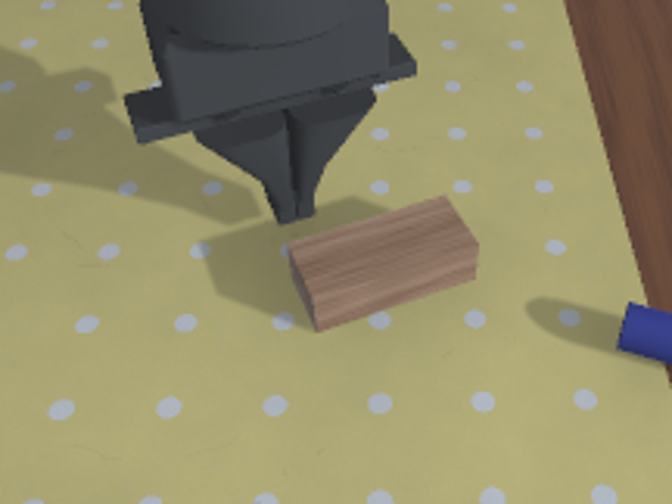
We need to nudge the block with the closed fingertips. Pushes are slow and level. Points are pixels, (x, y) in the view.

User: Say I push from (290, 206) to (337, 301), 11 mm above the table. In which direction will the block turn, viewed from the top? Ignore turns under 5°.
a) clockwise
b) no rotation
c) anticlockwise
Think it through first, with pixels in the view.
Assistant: In the view, it goes mostly down.
The center of mass is at (383, 261).
The push's line passes left of the center of mass.
Pushing down, left of the center of mass, turns it counterclockwise.
Answer: c
